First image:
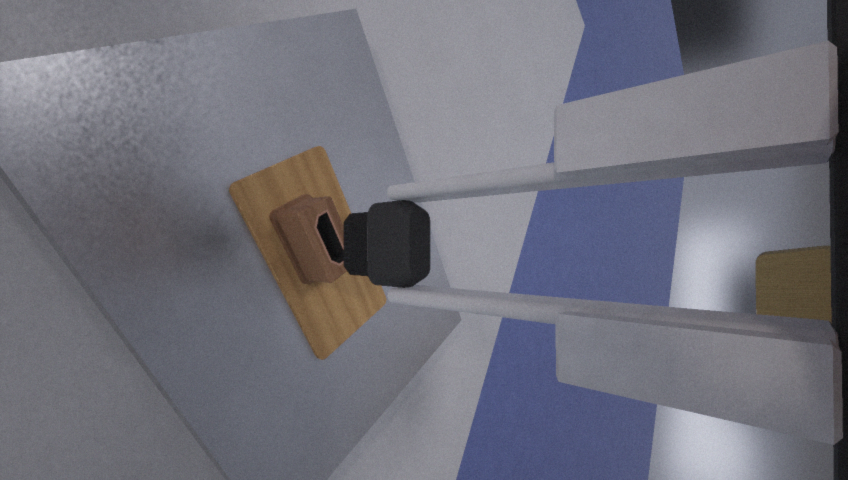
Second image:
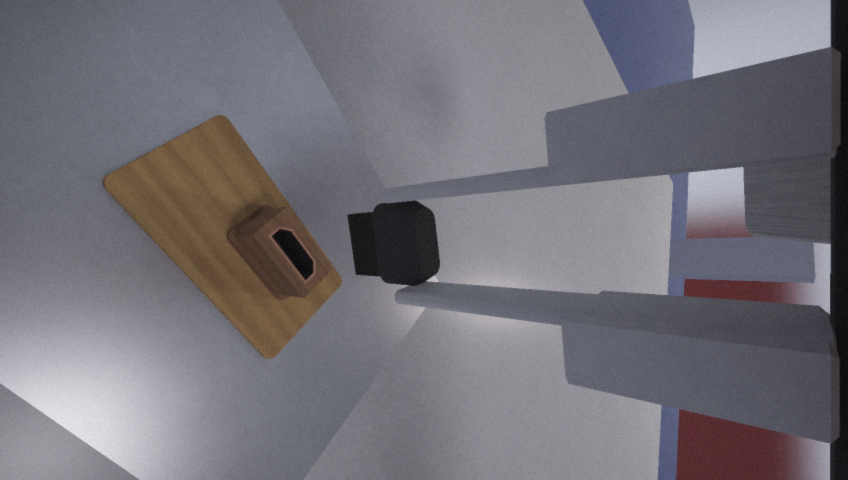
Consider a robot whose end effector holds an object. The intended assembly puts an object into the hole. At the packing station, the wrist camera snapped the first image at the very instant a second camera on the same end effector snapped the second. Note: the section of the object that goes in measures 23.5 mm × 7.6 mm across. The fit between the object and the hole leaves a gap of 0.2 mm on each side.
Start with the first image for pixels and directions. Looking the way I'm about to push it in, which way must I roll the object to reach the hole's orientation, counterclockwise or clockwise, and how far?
Counterclockwise, 28.9°.
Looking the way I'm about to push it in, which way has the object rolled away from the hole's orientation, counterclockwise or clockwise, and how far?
Clockwise, 28.9°.
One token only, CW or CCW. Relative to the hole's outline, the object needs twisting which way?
CCW
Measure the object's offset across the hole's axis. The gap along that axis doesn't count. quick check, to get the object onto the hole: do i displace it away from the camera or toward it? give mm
away from the camera, 11 mm
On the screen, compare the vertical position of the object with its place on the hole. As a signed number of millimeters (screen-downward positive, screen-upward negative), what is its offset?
+2 mm
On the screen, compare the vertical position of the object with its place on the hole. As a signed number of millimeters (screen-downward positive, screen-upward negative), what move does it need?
-2 mm
